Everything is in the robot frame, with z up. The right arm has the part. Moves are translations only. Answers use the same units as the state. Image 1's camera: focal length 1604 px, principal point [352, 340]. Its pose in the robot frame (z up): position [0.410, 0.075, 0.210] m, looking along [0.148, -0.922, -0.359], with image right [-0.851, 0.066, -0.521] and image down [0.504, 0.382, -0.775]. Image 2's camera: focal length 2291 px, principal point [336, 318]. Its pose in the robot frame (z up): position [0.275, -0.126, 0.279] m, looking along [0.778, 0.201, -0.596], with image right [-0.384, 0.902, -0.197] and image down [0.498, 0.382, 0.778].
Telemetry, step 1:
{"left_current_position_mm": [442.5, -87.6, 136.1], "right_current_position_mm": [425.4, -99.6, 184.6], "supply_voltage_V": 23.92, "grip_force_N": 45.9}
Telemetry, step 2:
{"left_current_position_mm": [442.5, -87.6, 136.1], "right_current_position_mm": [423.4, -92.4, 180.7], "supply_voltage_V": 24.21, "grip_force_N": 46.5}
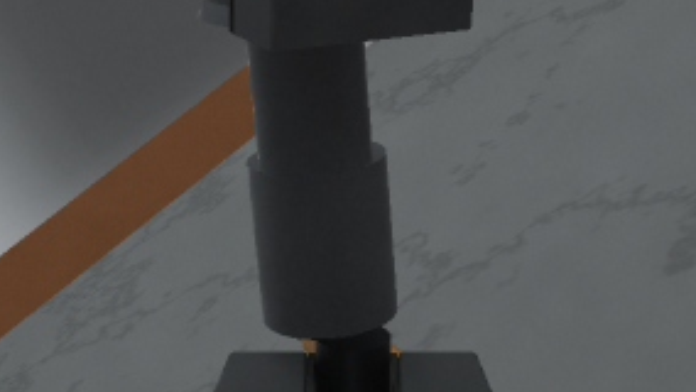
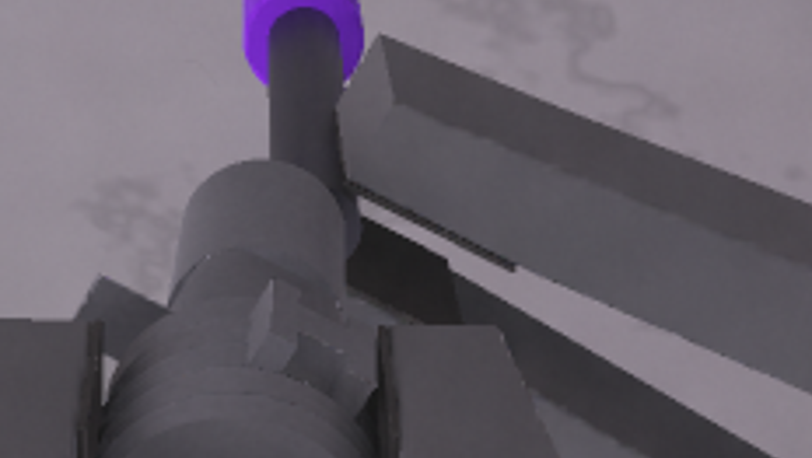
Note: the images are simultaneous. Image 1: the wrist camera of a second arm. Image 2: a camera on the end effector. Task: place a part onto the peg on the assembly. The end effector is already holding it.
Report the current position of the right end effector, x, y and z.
[423.4, -92.4, 180.7]
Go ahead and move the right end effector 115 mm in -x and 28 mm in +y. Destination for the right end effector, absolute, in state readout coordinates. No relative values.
[308.4, -64.4, 180.7]
